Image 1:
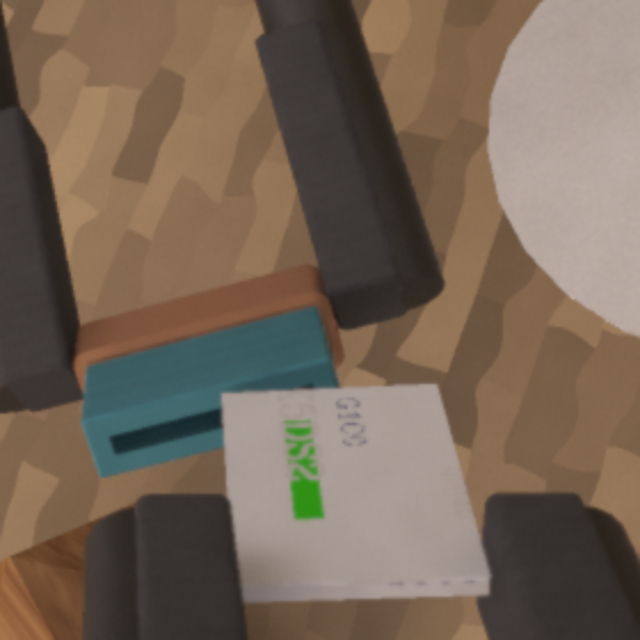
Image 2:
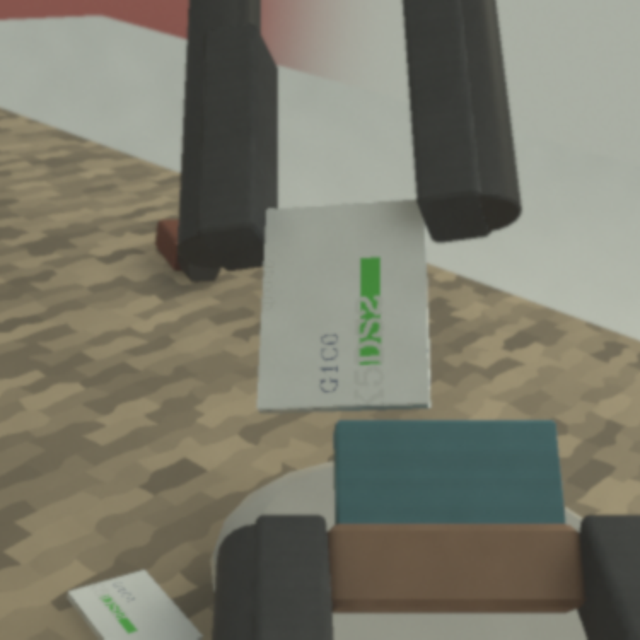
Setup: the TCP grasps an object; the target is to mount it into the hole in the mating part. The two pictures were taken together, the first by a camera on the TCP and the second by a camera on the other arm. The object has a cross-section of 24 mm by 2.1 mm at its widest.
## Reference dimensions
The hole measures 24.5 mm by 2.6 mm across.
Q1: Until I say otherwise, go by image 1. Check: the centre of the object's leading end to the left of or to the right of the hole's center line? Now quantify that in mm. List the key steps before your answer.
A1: Leading end at [328, 395], hole at [213, 420]
Gap along the axis ≈ 2.2 mm
Pushed straight in, it lands at [326, 386]
Its miss has a component of 117.5 px to the right
Scale that way ≈ 8.74 px/mm
Offset = 117.5 / 8.74 = 13.4 mm
So: Right, 13.4 mm
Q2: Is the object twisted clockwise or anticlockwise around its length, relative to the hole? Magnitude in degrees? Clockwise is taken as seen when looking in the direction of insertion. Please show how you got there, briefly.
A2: Across its leading end, its midline runs from [222, 400] to [436, 390]
Matched to the hole, that would run from [226, 419] to [433, 371]
So it's rolled about 12° clockwise
So: Clockwise, 12°
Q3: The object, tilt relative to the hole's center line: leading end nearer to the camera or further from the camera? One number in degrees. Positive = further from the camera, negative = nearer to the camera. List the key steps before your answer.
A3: Leading end at [328, 395]
30 mm back along its center line: [358, 576]
If it were straight, that would be at [363, 549]
The difference has a component of 27.8 px further from the camera
At about 9.24 px/mm, that's 27.8 / 9.24 = 3.0 mm
Its back end leans asin(3.0 / 30) = 6° that way, so its leading end points nearer to the camera
So: -6
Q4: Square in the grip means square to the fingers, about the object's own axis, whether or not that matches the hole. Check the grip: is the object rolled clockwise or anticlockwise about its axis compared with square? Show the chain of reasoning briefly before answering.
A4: Across its leading end, its midline runs from [222, 400] to [436, 390]
Square in the fingers, that would run from [222, 393] to [436, 397]
So it's rolled about 4° anticlockwise
So: Anticlockwise
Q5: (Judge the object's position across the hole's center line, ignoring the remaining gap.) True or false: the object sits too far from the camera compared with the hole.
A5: False
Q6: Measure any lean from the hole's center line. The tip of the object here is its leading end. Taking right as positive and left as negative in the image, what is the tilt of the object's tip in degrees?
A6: 2°
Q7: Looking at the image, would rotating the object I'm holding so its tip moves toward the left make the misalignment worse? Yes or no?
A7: No
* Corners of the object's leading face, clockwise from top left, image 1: [221, 392], [436, 382], [436, 398], [222, 408]
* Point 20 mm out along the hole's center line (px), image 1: [220, 517]
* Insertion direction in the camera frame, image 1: [0.06, -0.26, 0.96]
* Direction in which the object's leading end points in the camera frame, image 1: [0.07, -0.36, 0.93]
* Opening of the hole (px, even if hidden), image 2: [442, 426]
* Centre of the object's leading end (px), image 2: [342, 409]
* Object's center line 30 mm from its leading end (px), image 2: [345, 218]
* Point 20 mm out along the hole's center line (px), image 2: [433, 288]
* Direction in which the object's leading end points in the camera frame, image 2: [-0.04, 0.86, -0.50]
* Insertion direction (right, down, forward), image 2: [0.00, 0.91, -0.42]
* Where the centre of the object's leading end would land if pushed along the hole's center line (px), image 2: [343, 425]
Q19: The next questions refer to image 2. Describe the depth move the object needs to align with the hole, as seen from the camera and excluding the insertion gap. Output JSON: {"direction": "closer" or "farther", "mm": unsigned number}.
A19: {"direction": "farther", "mm": 2.0}
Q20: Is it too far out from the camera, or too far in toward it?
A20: Too far in toward the camera, 2.0 mm.
